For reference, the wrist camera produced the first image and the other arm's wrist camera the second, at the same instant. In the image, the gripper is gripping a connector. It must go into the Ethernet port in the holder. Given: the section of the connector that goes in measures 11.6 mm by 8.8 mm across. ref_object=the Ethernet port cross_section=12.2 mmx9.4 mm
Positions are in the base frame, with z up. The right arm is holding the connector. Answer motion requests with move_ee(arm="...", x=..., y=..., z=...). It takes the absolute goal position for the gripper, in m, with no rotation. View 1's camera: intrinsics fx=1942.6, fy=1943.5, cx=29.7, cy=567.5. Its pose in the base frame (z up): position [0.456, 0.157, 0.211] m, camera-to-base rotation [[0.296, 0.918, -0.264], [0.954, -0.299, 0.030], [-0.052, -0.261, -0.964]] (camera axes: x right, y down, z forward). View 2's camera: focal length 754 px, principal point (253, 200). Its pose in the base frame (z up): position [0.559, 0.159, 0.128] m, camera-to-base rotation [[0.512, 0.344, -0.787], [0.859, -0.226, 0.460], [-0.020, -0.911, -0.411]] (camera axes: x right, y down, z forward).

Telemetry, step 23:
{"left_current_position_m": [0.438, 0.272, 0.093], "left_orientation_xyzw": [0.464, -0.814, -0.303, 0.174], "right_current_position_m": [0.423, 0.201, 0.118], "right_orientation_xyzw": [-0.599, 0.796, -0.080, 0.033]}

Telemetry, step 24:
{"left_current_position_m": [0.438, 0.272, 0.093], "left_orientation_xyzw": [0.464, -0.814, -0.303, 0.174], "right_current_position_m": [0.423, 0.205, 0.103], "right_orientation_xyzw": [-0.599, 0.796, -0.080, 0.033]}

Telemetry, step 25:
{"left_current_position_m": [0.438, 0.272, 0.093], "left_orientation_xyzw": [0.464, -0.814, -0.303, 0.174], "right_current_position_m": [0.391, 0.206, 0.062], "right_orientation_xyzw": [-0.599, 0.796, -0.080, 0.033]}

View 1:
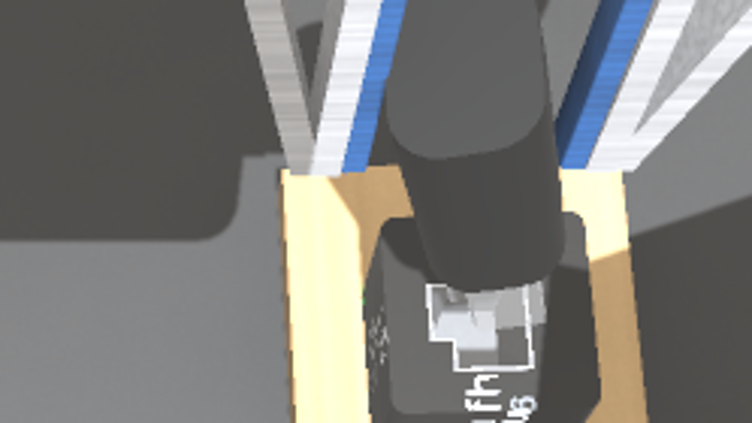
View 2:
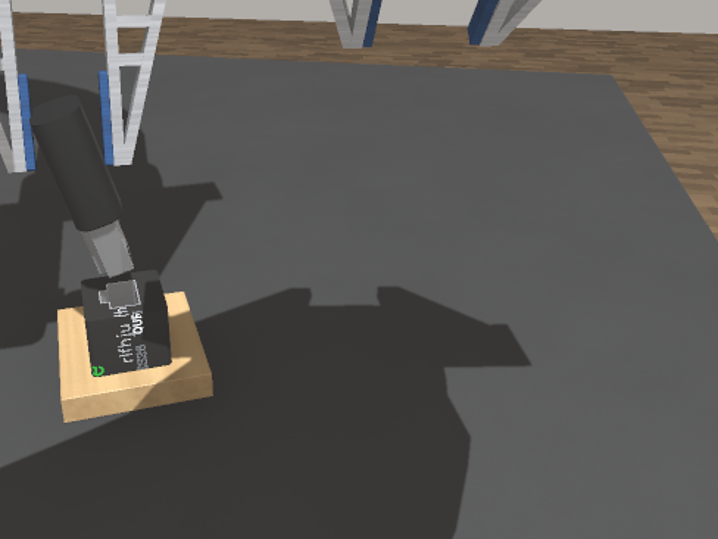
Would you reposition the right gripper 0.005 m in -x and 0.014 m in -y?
move_ee(arm="right", x=0.386, y=0.192, z=0.062)
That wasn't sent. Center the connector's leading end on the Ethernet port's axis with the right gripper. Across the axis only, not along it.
move_ee(arm="right", x=0.391, y=0.206, z=0.062)
